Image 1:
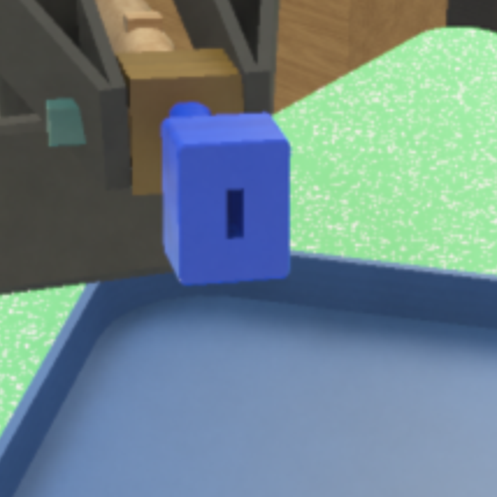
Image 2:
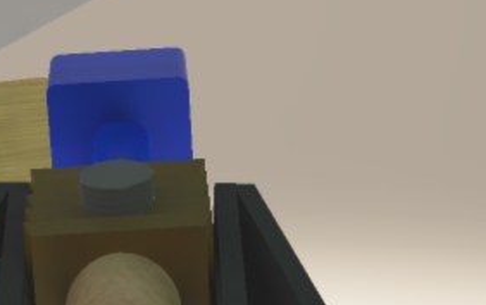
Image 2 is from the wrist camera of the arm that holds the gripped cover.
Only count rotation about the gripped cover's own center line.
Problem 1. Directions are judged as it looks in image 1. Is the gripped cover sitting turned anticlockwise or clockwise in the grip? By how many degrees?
clockwise, 4.1°
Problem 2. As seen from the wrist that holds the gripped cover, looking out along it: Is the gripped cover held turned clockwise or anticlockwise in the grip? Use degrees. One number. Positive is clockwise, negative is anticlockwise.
-4.1
